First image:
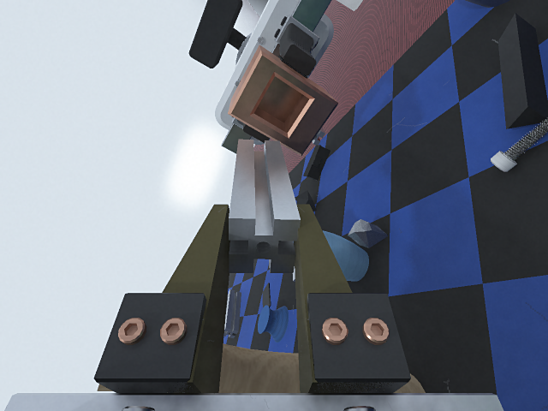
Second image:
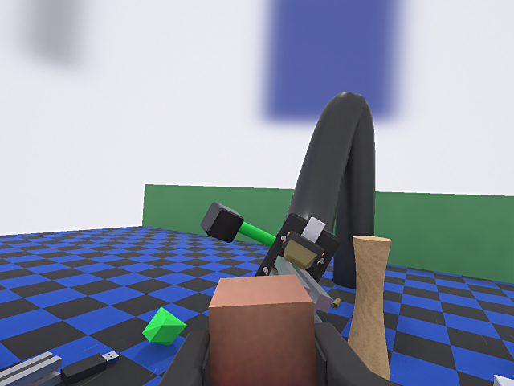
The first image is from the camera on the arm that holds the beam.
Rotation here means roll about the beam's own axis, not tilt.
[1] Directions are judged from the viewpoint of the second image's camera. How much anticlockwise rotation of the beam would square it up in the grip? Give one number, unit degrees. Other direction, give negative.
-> -4.0
